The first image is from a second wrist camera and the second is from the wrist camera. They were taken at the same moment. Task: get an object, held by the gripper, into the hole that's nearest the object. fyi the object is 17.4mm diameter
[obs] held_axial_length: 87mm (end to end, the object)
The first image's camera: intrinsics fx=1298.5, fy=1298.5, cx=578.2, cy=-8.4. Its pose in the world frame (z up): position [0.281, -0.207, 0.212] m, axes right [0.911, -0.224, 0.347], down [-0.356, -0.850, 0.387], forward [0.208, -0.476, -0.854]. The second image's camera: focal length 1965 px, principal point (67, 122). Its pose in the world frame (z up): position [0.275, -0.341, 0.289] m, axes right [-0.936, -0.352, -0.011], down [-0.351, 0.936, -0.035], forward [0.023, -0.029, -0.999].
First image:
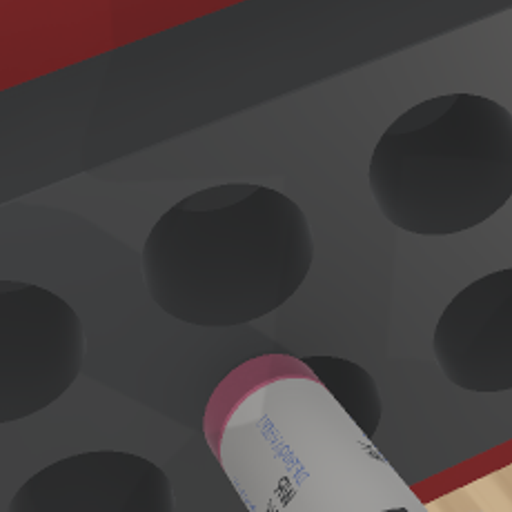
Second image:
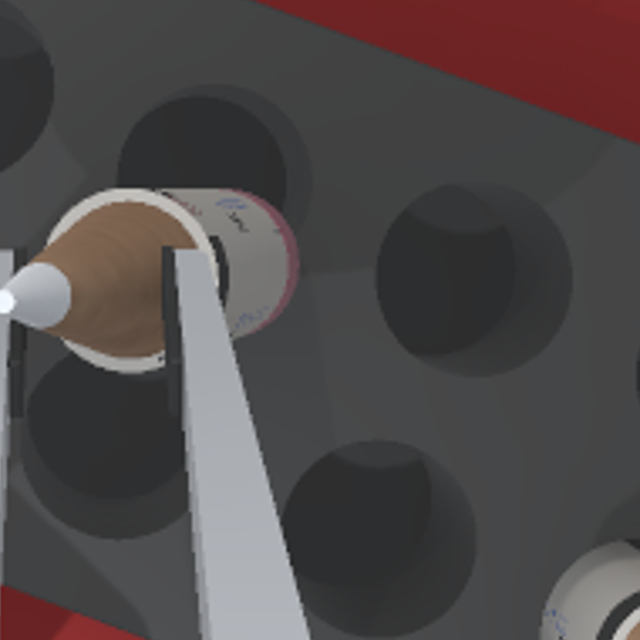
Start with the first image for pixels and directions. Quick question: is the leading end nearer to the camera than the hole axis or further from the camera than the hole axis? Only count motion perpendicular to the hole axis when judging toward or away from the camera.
Nearer
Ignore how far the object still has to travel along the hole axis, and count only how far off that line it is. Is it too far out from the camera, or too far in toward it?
Too far in toward the camera, 7.7 mm.
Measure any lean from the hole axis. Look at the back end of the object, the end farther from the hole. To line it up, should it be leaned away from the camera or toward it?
Away
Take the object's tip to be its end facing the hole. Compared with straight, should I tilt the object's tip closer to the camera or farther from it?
Closer to the camera.
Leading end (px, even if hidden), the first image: (260, 406)
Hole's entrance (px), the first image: (305, 419)
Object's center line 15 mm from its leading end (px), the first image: (297, 458)
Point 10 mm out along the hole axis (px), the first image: (317, 465)
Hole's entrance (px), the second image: (214, 181)
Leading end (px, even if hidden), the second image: (227, 262)
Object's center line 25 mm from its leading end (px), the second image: (181, 270)
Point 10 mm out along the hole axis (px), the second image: (220, 180)
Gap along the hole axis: 3.1 mm
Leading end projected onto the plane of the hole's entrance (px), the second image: (225, 261)
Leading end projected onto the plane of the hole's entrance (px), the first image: (257, 393)
